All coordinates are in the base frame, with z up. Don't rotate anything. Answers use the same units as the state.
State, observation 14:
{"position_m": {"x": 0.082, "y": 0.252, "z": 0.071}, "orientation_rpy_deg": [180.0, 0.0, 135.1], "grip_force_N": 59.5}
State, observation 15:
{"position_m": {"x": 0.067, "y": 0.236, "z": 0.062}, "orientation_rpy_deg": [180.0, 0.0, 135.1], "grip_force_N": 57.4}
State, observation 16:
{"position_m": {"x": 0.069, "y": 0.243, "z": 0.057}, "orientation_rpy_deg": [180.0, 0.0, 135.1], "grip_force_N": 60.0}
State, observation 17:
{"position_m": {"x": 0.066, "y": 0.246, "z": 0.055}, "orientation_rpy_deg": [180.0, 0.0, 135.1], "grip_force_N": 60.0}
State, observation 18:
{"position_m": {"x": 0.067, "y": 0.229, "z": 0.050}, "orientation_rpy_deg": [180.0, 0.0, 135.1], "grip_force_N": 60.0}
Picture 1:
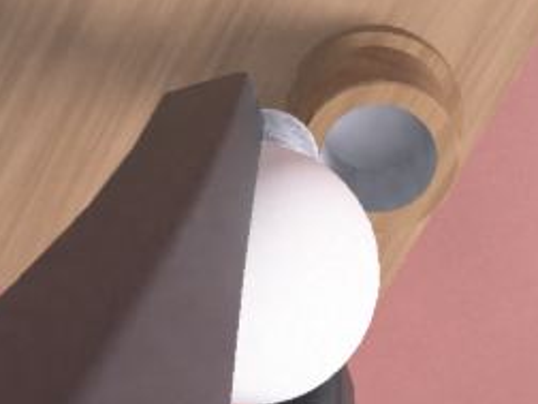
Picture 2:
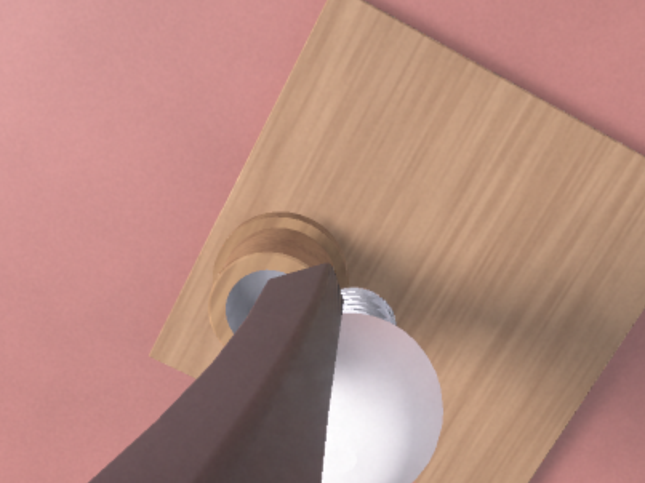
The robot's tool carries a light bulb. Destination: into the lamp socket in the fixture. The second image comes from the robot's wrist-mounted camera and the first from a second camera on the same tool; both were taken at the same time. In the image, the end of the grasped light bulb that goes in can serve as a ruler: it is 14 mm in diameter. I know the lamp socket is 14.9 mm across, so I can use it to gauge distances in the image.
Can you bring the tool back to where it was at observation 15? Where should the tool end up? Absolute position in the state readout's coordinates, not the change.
{"x": 0.067, "y": 0.236, "z": 0.062}
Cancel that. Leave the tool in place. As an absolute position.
{"x": 0.067, "y": 0.229, "z": 0.050}
